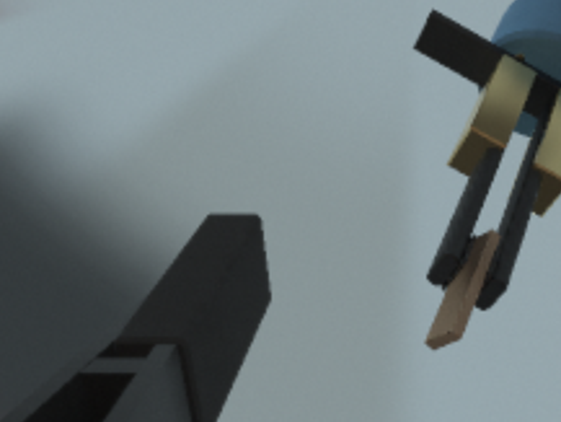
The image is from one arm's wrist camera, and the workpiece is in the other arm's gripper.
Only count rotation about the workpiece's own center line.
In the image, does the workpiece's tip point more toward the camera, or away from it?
toward
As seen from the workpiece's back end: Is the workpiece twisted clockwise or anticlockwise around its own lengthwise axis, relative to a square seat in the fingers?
anticlockwise
